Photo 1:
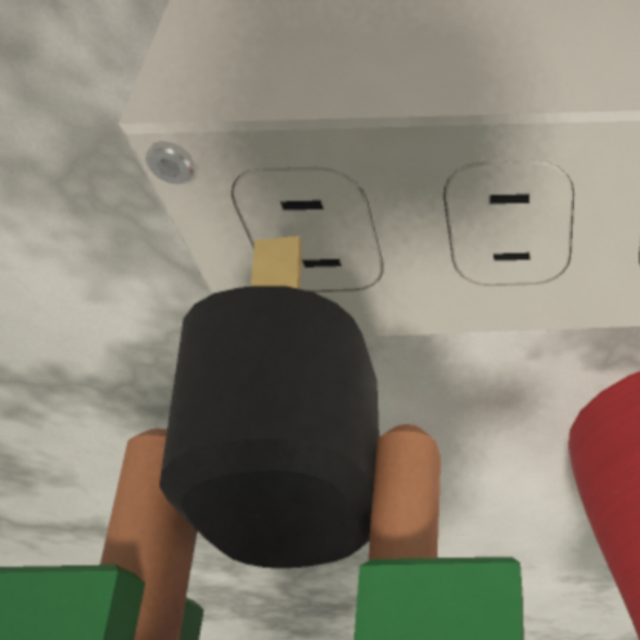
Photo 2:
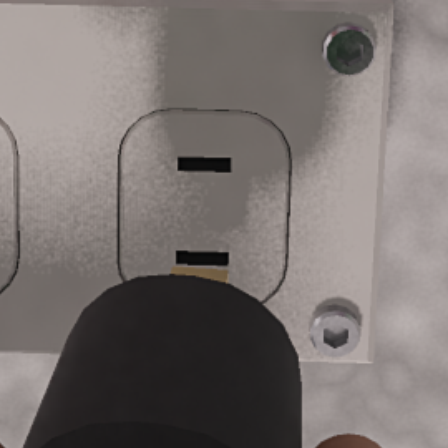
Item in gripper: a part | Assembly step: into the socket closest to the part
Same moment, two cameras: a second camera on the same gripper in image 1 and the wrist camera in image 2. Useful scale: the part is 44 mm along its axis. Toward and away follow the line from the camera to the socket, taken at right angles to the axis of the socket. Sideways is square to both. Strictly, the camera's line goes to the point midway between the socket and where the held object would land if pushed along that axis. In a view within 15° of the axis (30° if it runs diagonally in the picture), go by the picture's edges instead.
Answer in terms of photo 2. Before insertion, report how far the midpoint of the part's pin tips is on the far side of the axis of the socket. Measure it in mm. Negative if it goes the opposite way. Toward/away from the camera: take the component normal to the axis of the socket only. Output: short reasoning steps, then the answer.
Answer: Photo 2: tip at (199, 324), socket at (203, 211)
Photo 1: tip at (291, 272), socket at (312, 235)
Let g be the gap along the axis, d the offset away from photo 2's camera, and s the offset to the right in photo 2
s ≈ -0.3 mm
In photo 2 it looks 12.4 mm out along the axis: 0.42 g + 0.91 d = 12.4
In photo 1 it looks 6.1 mm out along the axis: 0.68 g - 0.68 d + 0.28 s = 6.1
Solving: g = 15.5 mm, d = 6.5 mm
Final answer: +6.5
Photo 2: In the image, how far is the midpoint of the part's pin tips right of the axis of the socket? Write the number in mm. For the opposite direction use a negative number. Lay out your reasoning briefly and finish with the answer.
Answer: Tip at (199, 324), socket at (203, 211)
Gap along the axis ≈ 15.5 mm
Pushed straight in, it lands at (200, 259)
Its miss has a component of 2.7 px left
Scale that way ≈ 7.86 px/mm
Offset = 2.7 / 7.86 = 0.3 mm
Final answer: -0.3
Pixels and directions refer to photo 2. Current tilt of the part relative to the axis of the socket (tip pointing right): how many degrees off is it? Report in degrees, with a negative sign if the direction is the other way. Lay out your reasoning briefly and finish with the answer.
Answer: Tip at (199, 324)
20 mm back along its center line: (178, 435)
If it were straight, that would be at (197, 437)
The difference has a component of 19.2 px left
At about 10.51 px/mm, that's 19.2 / 10.51 = 1.8 mm
Its back end leans asin(1.8 / 20) = 5° that way, so its tip points right
Final answer: +5
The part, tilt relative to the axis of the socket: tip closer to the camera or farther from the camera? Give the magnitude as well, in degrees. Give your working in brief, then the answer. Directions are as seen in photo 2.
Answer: If it were straight, the part would be seen about 30° from end-on
It's seen about 30° from end-on
Its back end leans 30 - 30 = 0°
Final answer: 0°
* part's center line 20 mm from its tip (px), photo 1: (287, 374)
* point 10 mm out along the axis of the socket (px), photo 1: (305, 277)
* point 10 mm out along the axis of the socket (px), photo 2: (203, 248)
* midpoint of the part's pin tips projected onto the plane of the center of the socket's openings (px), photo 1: (303, 204)
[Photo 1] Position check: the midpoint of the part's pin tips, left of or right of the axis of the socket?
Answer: left
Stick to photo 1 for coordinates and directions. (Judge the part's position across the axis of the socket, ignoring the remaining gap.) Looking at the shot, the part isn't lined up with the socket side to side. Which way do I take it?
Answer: Right
